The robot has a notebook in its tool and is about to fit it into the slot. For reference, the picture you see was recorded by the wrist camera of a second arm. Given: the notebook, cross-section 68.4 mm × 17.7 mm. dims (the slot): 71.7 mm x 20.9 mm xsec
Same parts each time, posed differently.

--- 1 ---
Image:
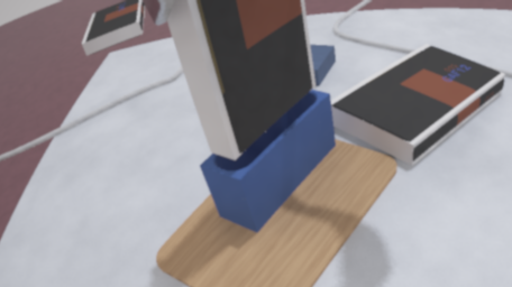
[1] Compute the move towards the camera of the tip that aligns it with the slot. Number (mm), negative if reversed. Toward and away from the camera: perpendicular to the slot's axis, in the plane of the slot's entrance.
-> -0.5
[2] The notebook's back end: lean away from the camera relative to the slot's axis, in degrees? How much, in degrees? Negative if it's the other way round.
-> 0
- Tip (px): (266, 115)
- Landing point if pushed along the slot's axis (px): (268, 125)

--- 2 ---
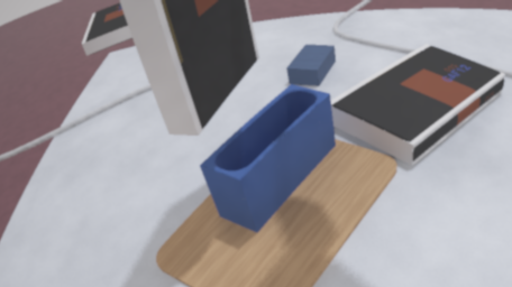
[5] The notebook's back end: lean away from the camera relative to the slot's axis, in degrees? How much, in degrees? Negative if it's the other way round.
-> 0
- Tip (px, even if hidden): (218, 91)
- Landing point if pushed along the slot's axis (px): (230, 133)

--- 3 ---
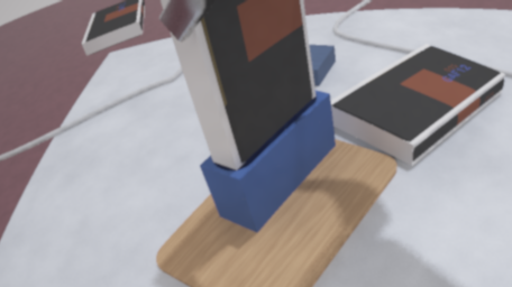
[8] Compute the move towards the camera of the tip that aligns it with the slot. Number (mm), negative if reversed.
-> 0.0
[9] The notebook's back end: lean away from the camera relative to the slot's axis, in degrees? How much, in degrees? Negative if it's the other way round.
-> 0
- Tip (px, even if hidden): (267, 125)
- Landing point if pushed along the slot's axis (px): (267, 125)

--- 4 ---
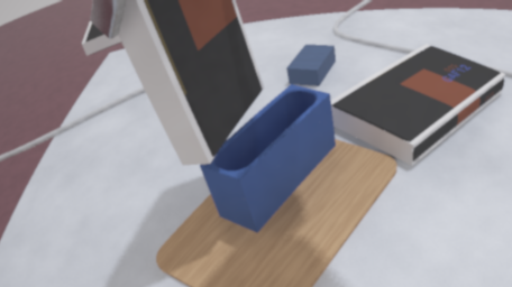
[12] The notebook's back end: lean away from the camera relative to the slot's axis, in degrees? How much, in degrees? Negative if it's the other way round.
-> 7
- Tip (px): (226, 122)
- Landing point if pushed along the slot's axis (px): (230, 134)

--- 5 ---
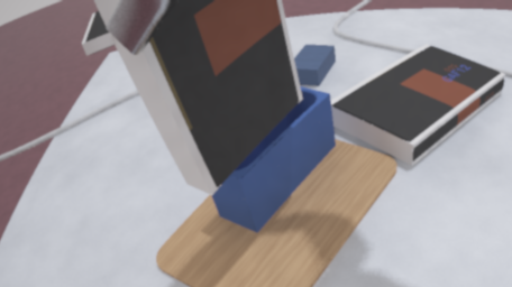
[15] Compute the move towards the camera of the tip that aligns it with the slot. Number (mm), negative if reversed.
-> -24.2
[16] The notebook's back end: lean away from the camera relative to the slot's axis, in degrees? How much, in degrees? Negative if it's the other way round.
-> -4
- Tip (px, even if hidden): (247, 137)
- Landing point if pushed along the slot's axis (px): (253, 158)

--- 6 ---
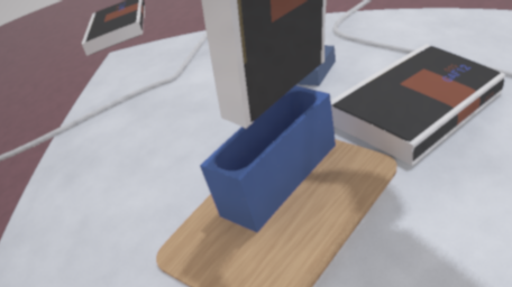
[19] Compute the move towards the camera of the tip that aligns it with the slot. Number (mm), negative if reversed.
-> 11.9
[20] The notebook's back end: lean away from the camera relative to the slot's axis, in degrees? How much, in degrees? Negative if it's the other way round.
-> -6
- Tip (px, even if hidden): (276, 86)
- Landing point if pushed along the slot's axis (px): (280, 109)

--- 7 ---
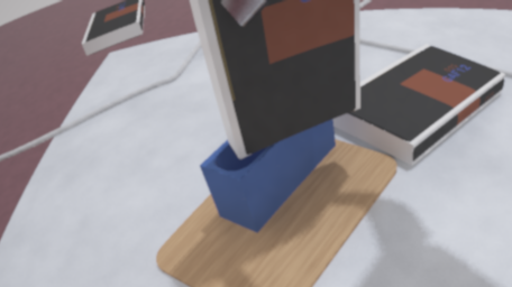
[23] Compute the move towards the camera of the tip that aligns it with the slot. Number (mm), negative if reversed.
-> -5.7
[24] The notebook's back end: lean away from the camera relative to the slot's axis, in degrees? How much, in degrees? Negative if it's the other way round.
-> -5
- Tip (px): (295, 122)
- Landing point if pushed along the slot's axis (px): (296, 125)

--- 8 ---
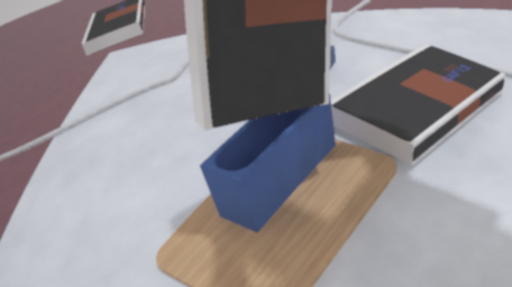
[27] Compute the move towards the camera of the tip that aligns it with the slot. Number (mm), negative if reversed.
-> 0.4
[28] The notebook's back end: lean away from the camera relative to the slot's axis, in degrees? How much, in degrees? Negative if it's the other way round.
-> 13
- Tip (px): (264, 110)
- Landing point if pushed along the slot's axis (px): (267, 125)
